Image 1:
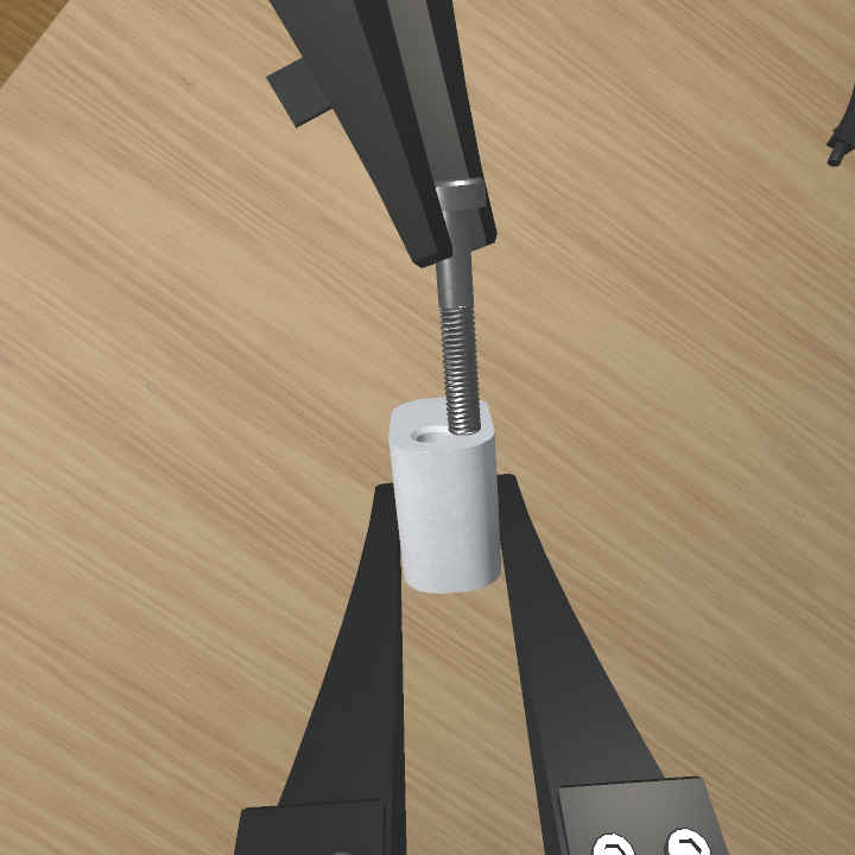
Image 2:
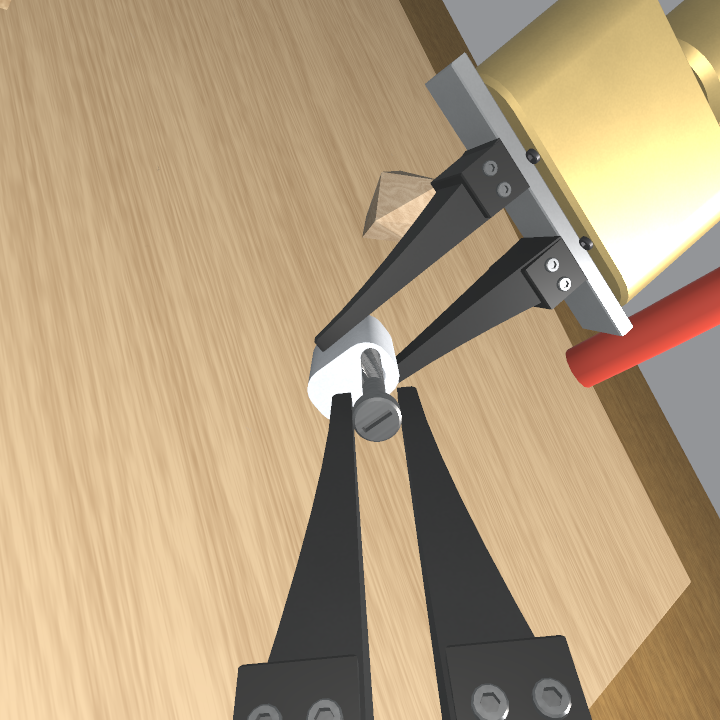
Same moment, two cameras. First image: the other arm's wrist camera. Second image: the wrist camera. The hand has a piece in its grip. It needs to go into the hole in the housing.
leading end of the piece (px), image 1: (464, 429)
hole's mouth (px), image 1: (432, 433)
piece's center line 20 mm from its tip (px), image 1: (457, 318)
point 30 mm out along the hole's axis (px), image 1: (418, 267)
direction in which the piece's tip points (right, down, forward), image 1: [0.08, 0.93, 0.36]
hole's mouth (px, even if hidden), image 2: (372, 376)
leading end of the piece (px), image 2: (370, 357)
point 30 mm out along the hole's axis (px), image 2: (376, 421)
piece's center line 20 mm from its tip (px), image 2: (373, 383)
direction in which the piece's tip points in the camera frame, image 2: [-0.02, -0.36, 0.93]
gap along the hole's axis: 1.8 mm
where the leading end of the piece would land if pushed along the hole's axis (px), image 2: (370, 355)
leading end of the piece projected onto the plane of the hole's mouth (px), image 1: (465, 438)

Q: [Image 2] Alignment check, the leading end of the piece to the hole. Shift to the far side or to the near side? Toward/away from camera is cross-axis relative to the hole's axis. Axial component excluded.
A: far side

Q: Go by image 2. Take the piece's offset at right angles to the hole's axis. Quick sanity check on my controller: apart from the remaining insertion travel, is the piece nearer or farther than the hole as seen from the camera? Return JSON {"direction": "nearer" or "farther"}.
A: {"direction": "nearer"}

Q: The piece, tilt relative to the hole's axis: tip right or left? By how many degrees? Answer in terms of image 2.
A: 0°
